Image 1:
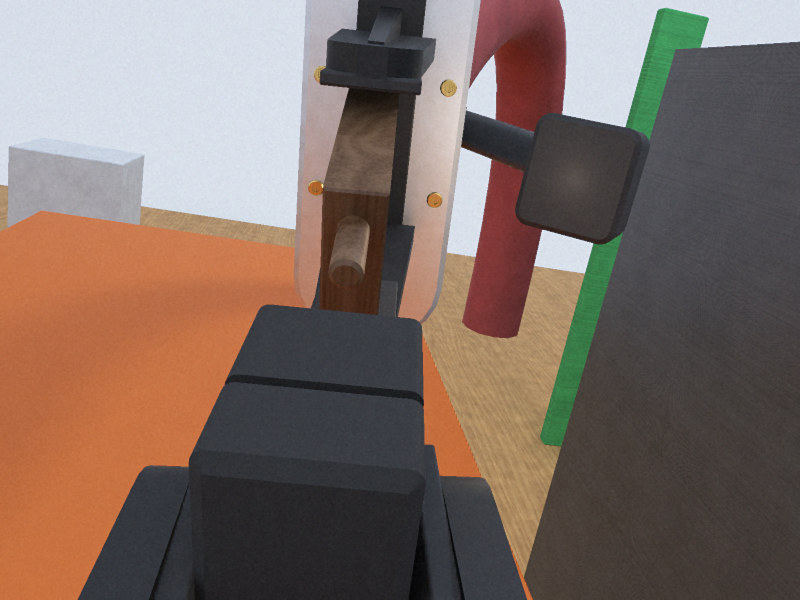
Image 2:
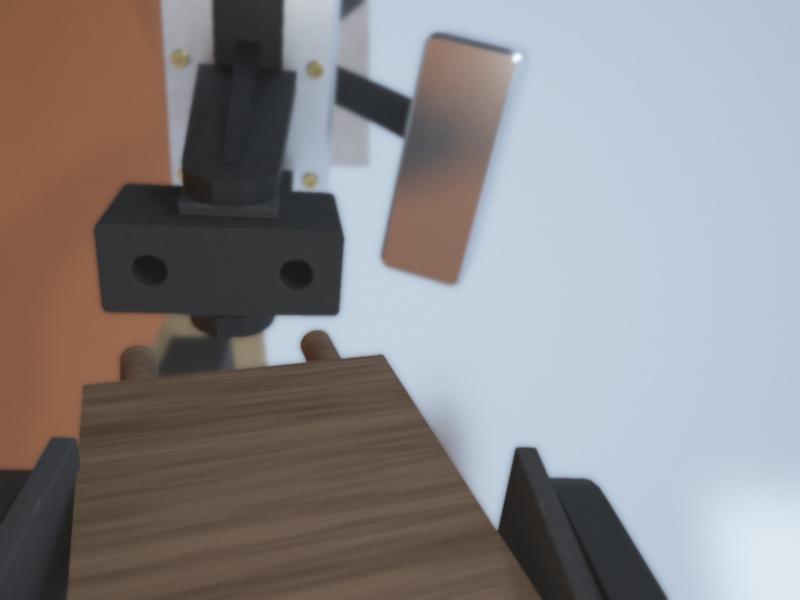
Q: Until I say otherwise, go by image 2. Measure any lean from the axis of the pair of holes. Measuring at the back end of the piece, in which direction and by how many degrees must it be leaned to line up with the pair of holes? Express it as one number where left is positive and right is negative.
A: +12°
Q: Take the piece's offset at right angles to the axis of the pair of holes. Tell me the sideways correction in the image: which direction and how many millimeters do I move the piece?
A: Left, 2.9 mm
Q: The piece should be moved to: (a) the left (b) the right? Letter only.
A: a
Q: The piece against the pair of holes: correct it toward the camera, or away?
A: toward the camera
